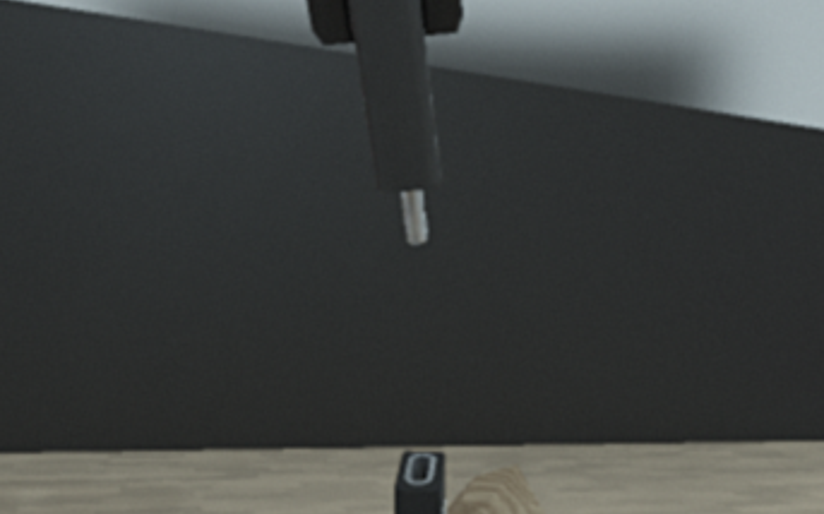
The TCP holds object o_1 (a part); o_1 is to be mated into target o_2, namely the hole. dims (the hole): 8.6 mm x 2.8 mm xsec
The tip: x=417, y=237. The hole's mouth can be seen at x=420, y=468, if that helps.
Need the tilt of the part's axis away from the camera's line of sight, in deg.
78

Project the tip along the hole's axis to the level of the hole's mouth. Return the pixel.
x=420, y=468

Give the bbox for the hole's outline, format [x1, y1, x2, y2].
[409, 456, 431, 481]

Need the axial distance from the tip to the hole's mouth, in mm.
34.8

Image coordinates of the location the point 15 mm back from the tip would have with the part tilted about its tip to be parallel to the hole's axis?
x=416, y=116

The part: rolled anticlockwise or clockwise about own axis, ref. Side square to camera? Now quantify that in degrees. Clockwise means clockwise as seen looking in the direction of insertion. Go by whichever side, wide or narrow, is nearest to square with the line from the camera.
3 deg clockwise
